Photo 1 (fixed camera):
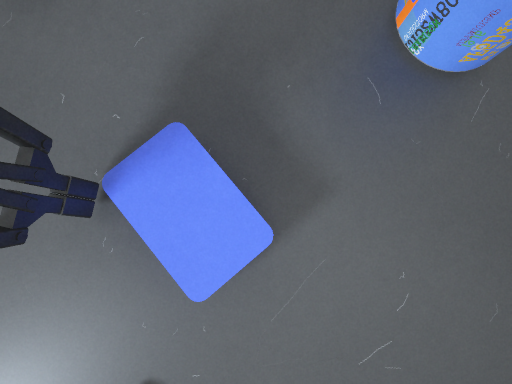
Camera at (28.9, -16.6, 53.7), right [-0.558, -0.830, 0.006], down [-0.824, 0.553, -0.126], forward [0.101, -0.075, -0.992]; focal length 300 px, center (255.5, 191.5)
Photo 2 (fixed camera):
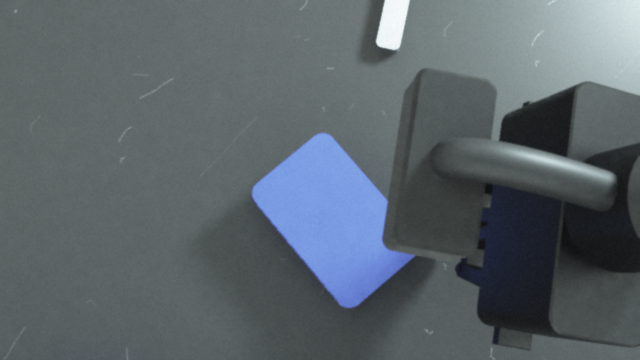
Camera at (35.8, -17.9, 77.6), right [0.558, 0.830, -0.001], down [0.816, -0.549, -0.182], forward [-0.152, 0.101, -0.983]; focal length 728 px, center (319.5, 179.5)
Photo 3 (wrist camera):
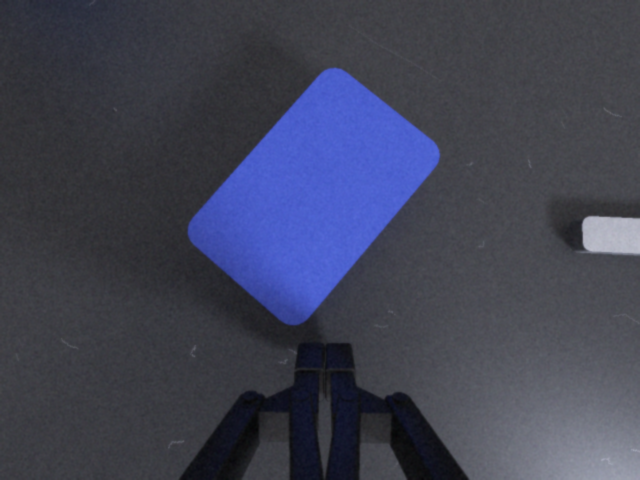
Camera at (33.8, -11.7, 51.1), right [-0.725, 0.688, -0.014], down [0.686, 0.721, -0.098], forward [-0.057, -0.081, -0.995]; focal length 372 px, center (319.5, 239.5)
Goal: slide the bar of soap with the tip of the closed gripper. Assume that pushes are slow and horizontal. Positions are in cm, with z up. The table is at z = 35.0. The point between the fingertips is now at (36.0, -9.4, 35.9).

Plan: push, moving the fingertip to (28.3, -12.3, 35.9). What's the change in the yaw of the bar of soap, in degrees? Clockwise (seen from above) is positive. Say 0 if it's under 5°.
-9

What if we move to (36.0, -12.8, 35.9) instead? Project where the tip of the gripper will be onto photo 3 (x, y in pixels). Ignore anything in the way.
(267, 295)

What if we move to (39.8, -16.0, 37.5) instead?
(123, 306)

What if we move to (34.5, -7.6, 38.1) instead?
(392, 379)
